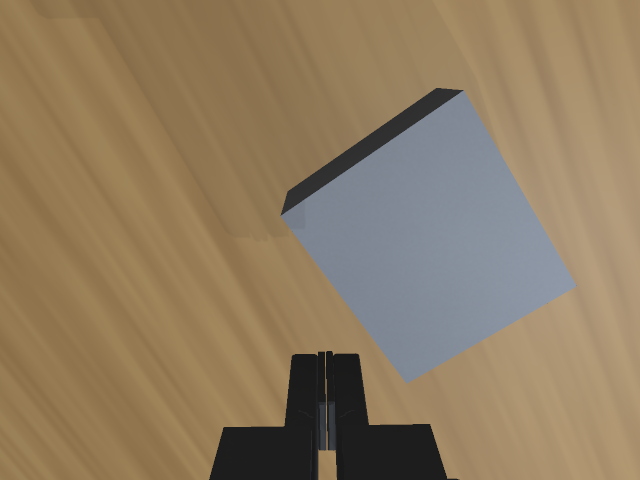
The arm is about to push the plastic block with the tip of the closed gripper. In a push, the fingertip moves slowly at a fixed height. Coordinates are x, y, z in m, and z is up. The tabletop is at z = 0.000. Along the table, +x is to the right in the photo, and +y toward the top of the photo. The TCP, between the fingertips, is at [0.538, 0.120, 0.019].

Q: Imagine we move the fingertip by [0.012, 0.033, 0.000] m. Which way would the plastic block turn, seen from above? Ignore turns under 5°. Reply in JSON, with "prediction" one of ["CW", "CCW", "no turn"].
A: {"prediction": "CW"}

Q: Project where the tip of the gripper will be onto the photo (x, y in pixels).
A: [378, 252]

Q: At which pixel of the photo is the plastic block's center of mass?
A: [421, 235]

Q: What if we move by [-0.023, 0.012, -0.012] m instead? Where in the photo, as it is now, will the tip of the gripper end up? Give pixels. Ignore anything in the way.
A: [241, 307]

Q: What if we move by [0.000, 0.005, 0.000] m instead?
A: [325, 354]

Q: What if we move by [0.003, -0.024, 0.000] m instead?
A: [338, 446]

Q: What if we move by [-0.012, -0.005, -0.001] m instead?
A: [279, 385]

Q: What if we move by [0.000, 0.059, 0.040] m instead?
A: [330, 176]
